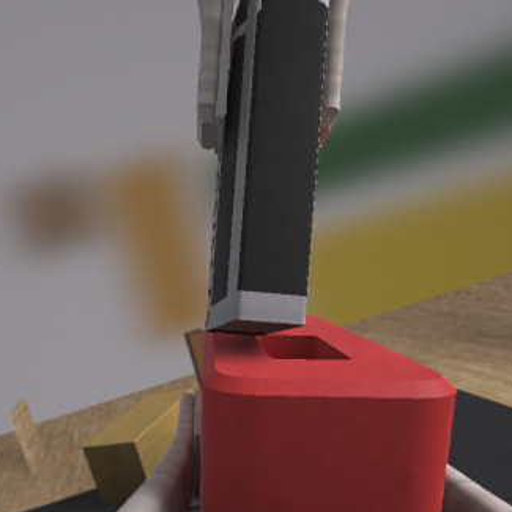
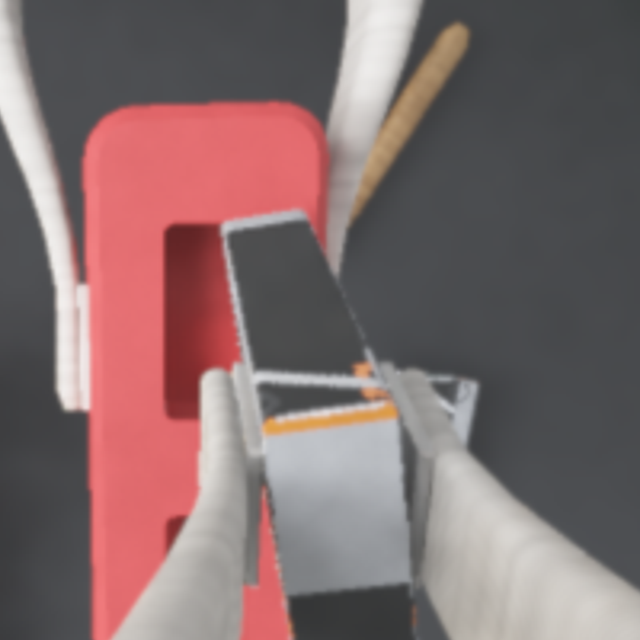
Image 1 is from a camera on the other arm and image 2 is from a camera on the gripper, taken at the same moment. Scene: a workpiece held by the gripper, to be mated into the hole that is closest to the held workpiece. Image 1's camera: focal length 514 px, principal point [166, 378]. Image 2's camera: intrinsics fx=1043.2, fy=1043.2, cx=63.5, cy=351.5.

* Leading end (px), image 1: [248, 329]
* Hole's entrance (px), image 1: [296, 345]
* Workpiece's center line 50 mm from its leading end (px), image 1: [269, 33]
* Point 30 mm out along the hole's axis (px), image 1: [306, 162]
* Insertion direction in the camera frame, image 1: [0.00, 0.98, 0.21]
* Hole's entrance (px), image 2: [207, 323]
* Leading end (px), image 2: [275, 308]
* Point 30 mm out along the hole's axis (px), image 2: [236, 373]
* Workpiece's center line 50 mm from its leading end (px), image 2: [333, 513]
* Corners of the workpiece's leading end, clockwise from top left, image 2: [221, 221], [305, 207], [326, 389], [247, 400]
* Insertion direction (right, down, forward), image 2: [0.03, -0.21, 0.98]
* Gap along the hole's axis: 3.0 mm
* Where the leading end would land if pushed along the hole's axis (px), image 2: [271, 304]
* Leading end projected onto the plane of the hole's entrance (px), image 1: [247, 347]
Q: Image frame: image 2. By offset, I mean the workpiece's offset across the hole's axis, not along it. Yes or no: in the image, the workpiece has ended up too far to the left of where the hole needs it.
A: No
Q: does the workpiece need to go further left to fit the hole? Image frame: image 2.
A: yes
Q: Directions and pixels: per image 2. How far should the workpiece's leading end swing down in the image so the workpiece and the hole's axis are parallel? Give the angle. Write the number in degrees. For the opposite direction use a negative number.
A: 12
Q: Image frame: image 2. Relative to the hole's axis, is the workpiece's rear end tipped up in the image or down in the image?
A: Down
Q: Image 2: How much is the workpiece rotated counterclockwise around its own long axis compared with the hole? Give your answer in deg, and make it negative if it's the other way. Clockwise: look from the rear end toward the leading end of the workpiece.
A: 9
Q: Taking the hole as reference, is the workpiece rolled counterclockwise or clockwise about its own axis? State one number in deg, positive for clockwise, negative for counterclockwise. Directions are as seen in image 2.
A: -9
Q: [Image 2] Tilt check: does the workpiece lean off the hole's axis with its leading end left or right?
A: Right
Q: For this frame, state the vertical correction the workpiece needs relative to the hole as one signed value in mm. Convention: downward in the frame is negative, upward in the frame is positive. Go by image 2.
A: -2.7 mm
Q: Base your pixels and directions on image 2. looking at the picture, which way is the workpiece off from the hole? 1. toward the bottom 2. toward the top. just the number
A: 2
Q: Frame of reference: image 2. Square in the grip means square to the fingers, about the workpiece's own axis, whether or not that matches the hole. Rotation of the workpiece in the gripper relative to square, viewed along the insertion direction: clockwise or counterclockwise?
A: Counterclockwise
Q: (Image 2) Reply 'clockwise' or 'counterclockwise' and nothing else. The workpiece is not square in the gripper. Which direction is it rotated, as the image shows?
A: counterclockwise
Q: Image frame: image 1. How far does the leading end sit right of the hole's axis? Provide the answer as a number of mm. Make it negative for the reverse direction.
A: -8.2
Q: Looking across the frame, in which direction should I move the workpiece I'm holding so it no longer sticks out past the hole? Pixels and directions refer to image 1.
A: To the right.
